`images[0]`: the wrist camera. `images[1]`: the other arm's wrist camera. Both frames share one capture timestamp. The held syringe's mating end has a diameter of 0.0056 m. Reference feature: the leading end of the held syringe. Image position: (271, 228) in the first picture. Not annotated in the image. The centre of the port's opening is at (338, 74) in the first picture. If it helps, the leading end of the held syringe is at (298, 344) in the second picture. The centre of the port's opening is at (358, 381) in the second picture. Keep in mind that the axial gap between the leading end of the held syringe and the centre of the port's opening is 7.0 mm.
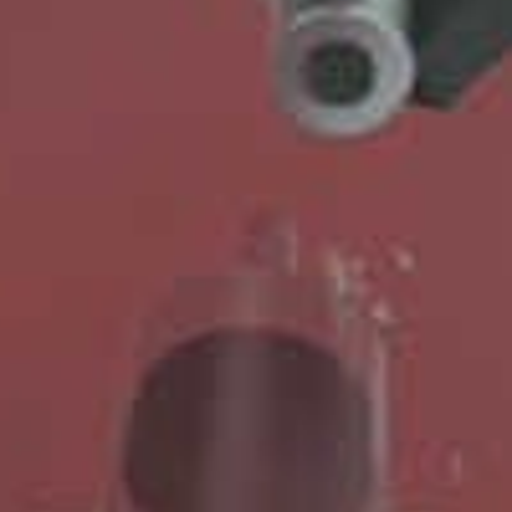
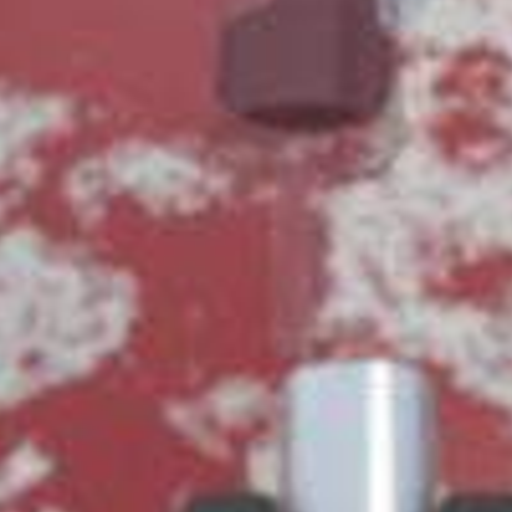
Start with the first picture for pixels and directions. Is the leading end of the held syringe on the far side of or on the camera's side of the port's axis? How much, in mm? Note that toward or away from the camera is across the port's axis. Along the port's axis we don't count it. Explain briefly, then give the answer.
The first picture: tip at (271, 228), port at (338, 74)
The second picture: tip at (298, 344), port at (358, 381)
Let g be the gap along the axis, d the offset away from the first picture's camera, and s the offset to the right in the first picture
s ≈ -4.9 mm
In the first picture it looks 13.7 mm out along the axis: 0.47 g + 0.88 d + 0.03 s = 13.7
In the second picture it looks 3.4 mm out along the axis: 0.96 g - 0.19 d + 0.21 s = 3.4
Solving: g = 7.0 mm, d = 12.0 mm
=> far side, 12.0 mm
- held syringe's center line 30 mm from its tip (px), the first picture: (250, 454)
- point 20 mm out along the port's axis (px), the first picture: (333, 196)
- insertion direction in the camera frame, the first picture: [0.00, -0.62, 0.79]
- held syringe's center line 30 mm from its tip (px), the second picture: (305, 65)
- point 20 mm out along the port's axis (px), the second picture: (358, 163)
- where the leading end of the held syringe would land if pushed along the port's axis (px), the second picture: (296, 420)
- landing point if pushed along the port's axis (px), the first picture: (275, 185)
